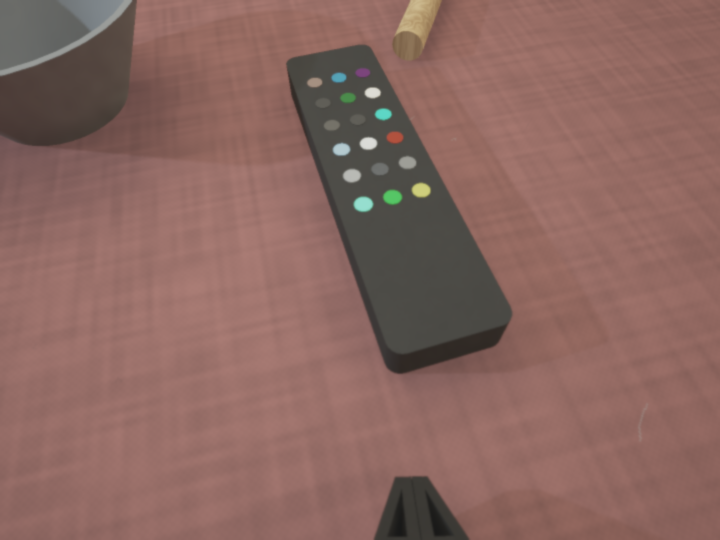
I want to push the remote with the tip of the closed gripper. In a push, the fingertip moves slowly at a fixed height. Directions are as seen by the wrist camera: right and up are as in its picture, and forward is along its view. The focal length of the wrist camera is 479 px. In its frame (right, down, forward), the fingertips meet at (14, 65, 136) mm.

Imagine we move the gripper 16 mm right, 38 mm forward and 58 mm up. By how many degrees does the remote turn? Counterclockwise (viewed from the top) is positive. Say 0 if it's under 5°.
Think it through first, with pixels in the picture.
The push goes from (411, 500) to (443, 289).
In the picture, it goes mostly up.
The center of mass is at (376, 177).
The push's line passes right of the center of mass.
Pushing up, right of the center of mass, turns it counterclockwise.
Answer: 7
